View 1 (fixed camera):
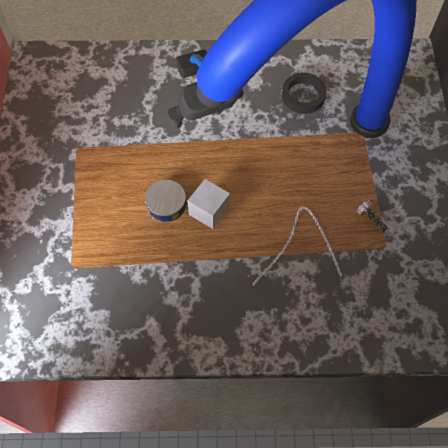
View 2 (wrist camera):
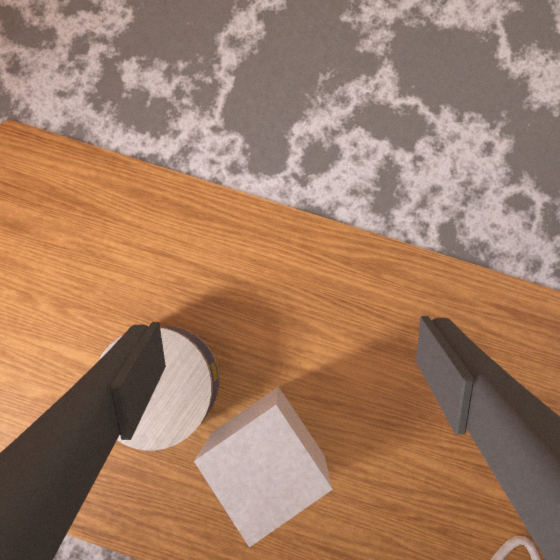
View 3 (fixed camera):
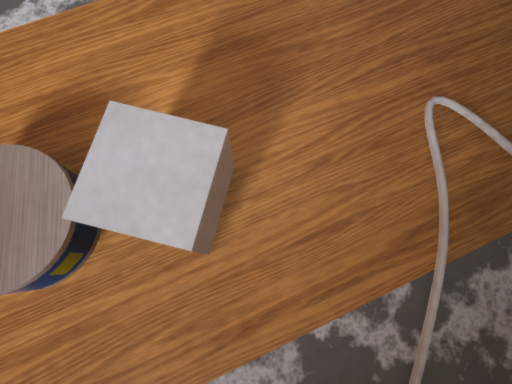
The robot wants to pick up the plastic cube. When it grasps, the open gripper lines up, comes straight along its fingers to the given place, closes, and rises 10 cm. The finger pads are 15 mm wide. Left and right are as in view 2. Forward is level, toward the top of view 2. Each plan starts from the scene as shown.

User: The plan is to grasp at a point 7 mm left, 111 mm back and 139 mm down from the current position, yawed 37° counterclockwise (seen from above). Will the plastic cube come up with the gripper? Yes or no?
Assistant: No

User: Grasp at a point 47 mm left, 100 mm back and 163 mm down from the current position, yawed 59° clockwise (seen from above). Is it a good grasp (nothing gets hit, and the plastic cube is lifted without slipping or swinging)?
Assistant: No

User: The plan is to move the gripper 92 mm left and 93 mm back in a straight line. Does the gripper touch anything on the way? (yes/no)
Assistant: no

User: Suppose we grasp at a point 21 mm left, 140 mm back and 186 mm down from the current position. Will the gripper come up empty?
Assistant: Yes.

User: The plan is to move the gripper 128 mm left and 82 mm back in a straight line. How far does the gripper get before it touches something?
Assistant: All the way

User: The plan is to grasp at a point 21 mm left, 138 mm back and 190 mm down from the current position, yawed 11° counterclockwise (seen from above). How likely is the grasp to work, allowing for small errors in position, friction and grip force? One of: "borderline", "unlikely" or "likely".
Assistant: unlikely

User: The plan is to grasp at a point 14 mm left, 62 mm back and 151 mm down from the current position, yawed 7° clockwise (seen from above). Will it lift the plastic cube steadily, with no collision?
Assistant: No.

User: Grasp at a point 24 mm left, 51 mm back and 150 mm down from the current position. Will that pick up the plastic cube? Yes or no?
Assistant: No

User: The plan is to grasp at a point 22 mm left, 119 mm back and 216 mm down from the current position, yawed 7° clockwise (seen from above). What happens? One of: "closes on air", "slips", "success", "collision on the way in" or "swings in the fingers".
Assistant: collision on the way in
